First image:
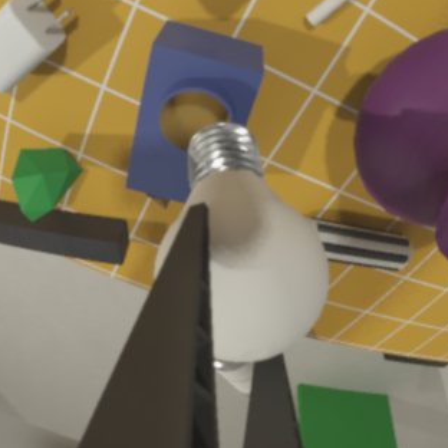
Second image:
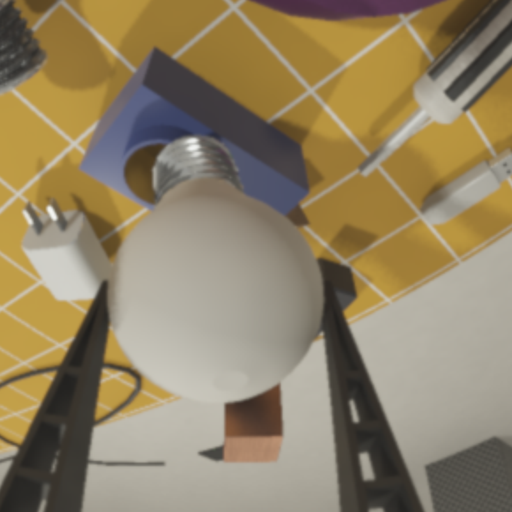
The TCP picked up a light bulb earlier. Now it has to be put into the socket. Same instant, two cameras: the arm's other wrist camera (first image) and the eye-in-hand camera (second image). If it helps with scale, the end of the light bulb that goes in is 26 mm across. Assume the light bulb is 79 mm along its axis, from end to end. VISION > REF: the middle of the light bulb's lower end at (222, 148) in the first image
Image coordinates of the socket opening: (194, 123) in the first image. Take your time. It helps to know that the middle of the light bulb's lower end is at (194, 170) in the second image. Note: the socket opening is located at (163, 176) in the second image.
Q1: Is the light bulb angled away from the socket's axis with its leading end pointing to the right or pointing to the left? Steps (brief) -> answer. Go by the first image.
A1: Leading end at (222, 148)
50 mm back along its center line: (239, 260)
If it were straight, that would be at (211, 250)
The difference has a component of 30.0 px to the right
At about 3.58 px/mm, that's 30.0 / 3.58 = 8.4 mm
Its back end leans asin(8.4 / 50) = 10° that way, so its leading end points to the left
Final answer: Left
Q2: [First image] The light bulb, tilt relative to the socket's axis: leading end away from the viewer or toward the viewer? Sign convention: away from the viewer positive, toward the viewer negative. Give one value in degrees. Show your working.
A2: If it were straight, the light bulb would be seen about 35° from end-on
It's seen about 40° from end-on
Its back end leans 40 - 35 = 5° away from the viewer, so its leading end points toward the viewer
Final answer: -5
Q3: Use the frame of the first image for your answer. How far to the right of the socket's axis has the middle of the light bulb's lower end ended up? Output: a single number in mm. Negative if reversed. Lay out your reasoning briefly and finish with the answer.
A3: Leading end at (222, 148), socket at (194, 123)
Gap along the axis ≈ 5.1 mm
Pushed straight in, it lands at (223, 140)
Its miss has a component of 31.0 px to the right
Scale that way ≈ 2.67 px/mm
Offset = 31.0 / 2.67 = 11.6 mm
Final answer: 11.6
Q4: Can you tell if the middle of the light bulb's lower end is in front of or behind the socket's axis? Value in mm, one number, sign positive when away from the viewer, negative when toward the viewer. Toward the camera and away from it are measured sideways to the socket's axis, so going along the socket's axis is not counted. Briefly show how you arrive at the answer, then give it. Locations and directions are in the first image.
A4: The first image: leading end at (222, 148), socket at (194, 123)
The second image: leading end at (194, 170), socket at (163, 176)
Let g be the gap along the axis, d the offset away from the first image's camera, and s the offset to the right in the first image
s ≈ 11.6 mm
In the first image it looks 6.7 mm out along the axis: 0.53 g + 0.85 d - 0.06 s = 6.7
In the second image it looks 9.1 mm across the axis (right is positive): 0.94 d + 0.33 s = 9.1
Solving: g = 5.0 mm, d = 5.6 mm
Final answer: 5.6
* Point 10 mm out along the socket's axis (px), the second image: (159, 196)
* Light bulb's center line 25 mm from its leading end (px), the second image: (202, 217)
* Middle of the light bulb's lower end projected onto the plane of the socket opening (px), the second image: (195, 160)
